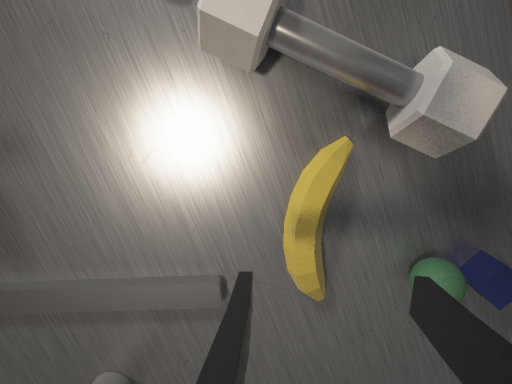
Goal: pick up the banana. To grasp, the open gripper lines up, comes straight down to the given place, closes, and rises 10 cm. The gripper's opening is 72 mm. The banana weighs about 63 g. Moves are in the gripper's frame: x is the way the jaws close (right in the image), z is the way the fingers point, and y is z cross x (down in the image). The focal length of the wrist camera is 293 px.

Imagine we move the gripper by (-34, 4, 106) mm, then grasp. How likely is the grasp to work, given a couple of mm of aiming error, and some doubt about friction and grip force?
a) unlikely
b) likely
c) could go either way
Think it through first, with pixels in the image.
Open fingertips: (217, 221) and (305, 223)
Their height above the table: 9 mm
Way in: a finger hits the banana at (308, 229).
Answer: a
